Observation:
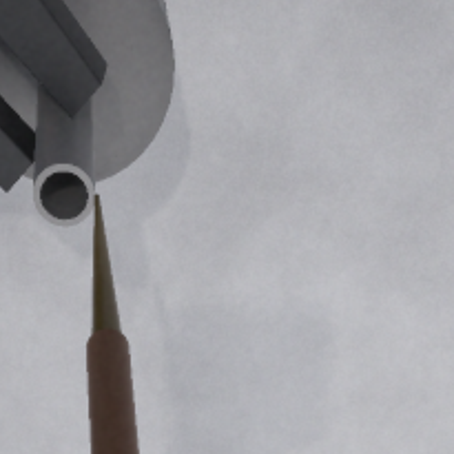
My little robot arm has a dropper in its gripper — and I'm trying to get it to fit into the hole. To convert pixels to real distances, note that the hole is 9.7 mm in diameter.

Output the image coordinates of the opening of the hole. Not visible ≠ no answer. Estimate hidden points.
[64, 196]

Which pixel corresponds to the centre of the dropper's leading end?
[96, 196]

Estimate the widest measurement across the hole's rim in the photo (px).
49

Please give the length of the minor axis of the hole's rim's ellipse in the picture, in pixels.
47

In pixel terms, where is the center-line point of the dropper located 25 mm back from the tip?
[102, 269]

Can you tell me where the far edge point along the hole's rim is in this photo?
[64, 219]

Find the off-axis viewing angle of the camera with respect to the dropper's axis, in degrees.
26.8

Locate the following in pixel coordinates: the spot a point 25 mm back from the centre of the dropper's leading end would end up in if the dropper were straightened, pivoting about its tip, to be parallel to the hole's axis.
[99, 267]

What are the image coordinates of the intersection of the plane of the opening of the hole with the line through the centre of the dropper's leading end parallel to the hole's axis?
[96, 175]

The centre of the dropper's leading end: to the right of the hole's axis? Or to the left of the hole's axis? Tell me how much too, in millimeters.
6.4 mm right

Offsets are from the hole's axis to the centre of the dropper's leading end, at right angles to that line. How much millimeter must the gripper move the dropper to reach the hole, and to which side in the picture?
6.4 mm to the left

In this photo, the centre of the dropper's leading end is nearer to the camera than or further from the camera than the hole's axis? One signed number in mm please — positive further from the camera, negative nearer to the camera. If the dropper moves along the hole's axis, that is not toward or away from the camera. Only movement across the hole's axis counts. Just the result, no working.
-4.0

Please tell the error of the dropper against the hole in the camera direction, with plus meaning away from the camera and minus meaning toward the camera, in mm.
-4.0 mm

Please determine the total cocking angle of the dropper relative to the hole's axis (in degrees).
1.1
